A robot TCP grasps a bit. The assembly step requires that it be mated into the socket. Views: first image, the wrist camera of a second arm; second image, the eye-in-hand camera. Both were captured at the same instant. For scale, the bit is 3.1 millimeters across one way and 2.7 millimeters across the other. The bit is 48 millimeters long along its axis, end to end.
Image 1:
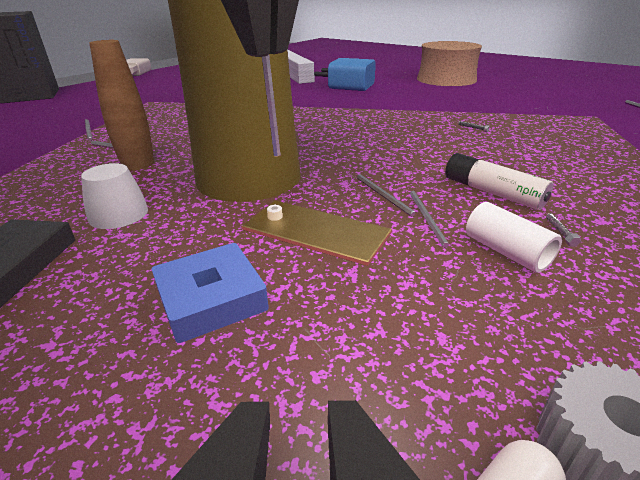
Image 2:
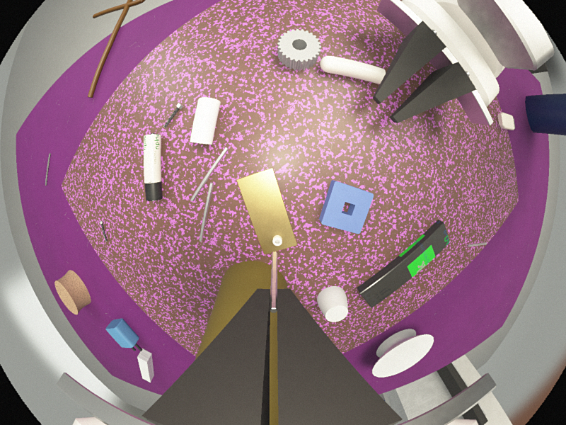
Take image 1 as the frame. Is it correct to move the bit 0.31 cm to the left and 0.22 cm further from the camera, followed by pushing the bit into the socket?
No. Tilt the bit's tail end 2 deg to the right, pivoting on its tip. Twist it 18 deg anticlockwise, as seen from its tail end. Then make that move, and push it straight in.
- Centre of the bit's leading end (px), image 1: (277, 155)
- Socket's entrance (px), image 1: (274, 207)
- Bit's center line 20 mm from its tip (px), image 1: (271, 106)
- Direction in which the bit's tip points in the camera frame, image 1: [0.06, 0.84, 0.53]
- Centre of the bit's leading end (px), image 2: (274, 253)
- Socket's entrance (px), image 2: (277, 241)
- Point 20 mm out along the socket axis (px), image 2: (276, 254)
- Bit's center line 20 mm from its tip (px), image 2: (274, 272)
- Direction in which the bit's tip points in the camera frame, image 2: [-0.03, -0.31, 0.95]
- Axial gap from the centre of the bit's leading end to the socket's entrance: 2.57 cm
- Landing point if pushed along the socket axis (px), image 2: (275, 237)
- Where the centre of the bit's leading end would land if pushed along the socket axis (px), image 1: (281, 209)
